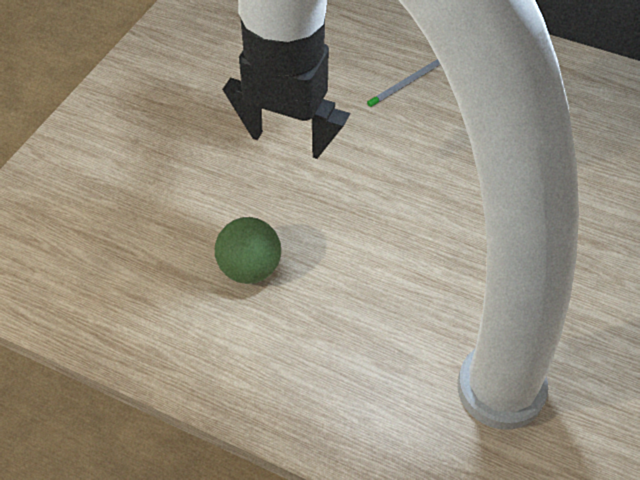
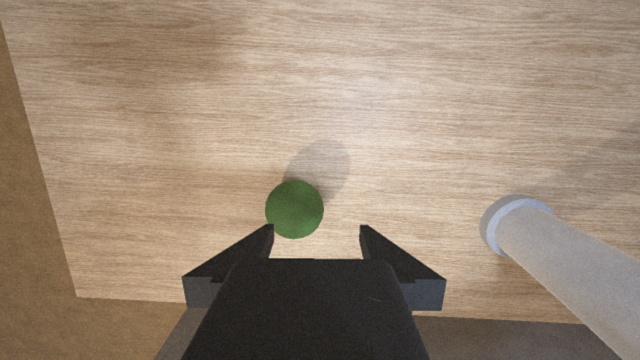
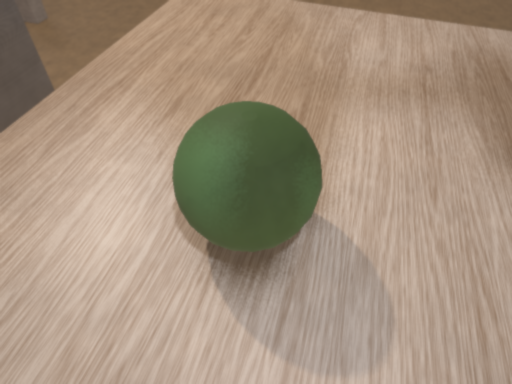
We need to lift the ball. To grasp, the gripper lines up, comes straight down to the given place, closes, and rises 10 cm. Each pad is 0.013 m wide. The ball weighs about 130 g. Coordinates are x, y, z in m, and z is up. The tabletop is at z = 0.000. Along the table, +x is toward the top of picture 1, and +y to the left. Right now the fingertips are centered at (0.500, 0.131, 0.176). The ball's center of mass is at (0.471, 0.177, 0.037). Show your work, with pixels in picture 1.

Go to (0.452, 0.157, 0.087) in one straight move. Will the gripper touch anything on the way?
Path of the gripper's tip: (287, 145) to (263, 237)
Height above the table: 0.176 m to 0.087 m
Nothing is in the way.
Answer: No.
